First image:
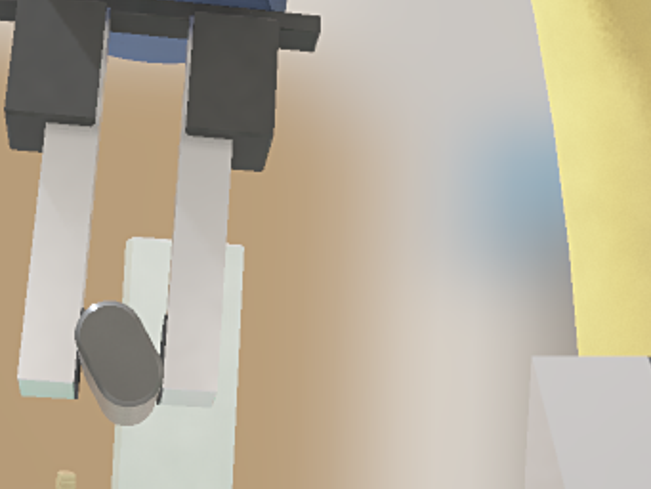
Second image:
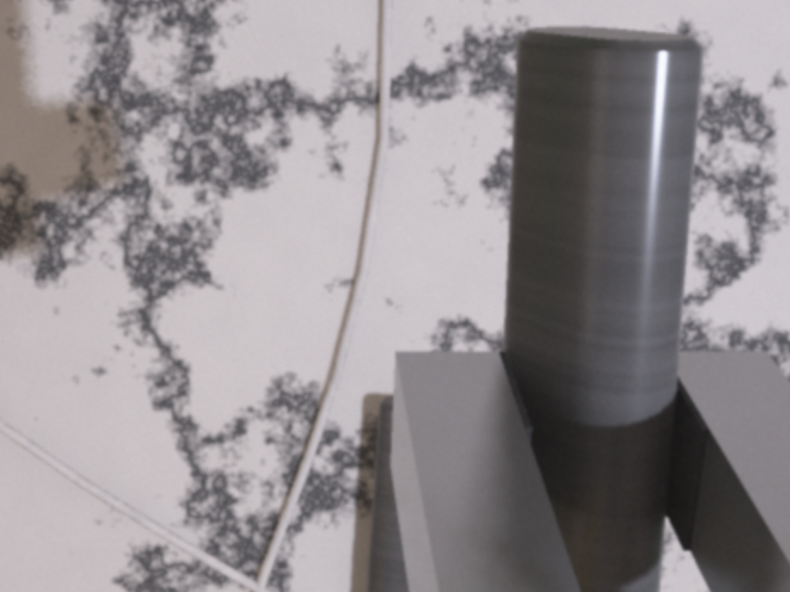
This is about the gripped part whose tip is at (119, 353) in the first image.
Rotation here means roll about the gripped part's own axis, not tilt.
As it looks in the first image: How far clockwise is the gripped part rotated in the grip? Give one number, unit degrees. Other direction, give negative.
-32.0
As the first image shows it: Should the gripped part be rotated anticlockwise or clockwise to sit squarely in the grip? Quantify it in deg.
clockwise, 32.0°
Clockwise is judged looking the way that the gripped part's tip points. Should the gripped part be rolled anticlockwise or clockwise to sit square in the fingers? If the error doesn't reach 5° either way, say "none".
anticlockwise
